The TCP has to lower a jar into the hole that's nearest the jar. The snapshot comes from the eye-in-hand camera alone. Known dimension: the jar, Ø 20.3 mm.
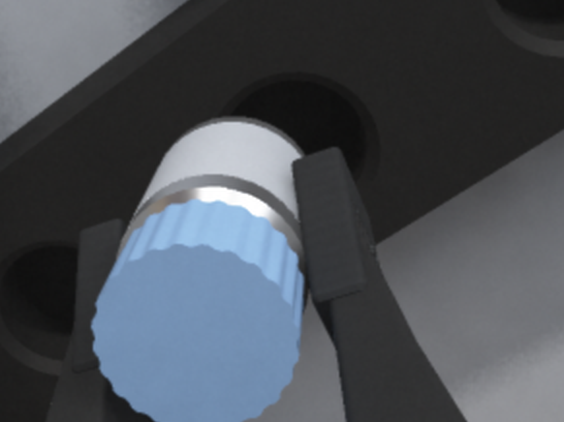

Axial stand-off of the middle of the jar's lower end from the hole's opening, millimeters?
20 mm
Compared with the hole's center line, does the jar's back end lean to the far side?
No
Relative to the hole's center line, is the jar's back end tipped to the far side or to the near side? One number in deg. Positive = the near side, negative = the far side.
4
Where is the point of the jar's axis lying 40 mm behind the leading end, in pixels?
[198, 325]
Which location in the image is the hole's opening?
[293, 154]
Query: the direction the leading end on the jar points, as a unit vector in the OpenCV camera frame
[0.17, -0.36, 0.92]
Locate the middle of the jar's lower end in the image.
[236, 189]
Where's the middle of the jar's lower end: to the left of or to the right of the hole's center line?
Left
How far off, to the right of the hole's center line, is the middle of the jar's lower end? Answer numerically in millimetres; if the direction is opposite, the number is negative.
-8
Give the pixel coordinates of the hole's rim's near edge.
[294, 84]
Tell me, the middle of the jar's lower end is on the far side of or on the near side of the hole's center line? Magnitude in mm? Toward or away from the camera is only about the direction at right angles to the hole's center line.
Near side, 3 mm
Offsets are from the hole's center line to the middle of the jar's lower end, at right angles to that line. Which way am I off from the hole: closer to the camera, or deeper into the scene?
Closer to the camera.
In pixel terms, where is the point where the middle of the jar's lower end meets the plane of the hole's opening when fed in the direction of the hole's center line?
[240, 134]
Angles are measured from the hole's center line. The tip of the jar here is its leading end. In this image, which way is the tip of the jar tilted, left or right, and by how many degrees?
Right, 4 degrees
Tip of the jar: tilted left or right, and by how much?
Right by 4°
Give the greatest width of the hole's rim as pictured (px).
148 px
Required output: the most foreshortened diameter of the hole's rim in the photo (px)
136 px
